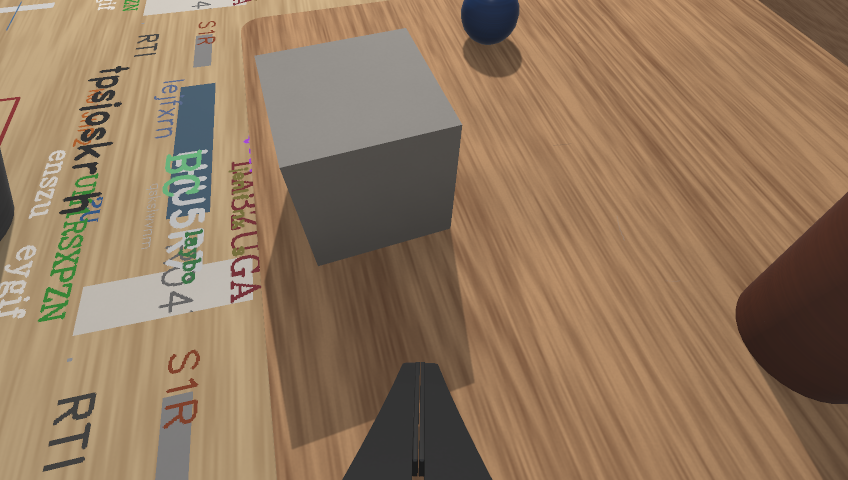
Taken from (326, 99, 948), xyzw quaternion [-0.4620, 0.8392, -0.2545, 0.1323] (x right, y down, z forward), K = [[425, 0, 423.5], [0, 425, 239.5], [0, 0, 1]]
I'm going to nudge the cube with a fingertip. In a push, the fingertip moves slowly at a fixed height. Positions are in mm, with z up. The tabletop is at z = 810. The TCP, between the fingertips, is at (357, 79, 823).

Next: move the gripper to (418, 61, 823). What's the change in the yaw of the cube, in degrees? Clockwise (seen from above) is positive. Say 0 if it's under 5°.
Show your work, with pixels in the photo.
The push goes from (420, 368) to (373, 203).
In the photo, it goes mostly up.
The center of mass is at (361, 149). Projected to the push's height, it's at (364, 175).
The push's line passes through the center of mass.
Pushing up, through the center of mass, slides it with almost no turn.
Answer: 0
